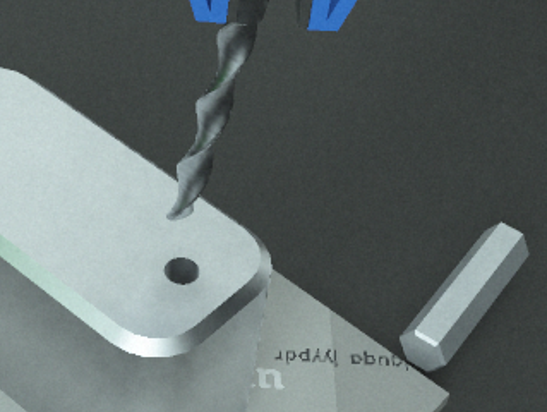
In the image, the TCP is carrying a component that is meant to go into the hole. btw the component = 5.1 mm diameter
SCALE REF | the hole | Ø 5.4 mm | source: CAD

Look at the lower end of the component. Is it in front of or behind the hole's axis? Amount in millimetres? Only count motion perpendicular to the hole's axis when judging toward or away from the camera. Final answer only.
behind, 5.3 mm
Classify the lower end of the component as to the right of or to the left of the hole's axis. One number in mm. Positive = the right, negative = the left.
-1.2
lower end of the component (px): (180,212)
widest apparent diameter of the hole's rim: 36 px
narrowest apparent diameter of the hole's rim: 27 px
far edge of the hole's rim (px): (183,257)
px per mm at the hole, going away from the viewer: 5.0
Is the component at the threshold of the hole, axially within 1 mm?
no
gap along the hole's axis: 6.8 mm
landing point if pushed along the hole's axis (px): (176,243)
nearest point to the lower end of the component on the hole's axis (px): (185,240)
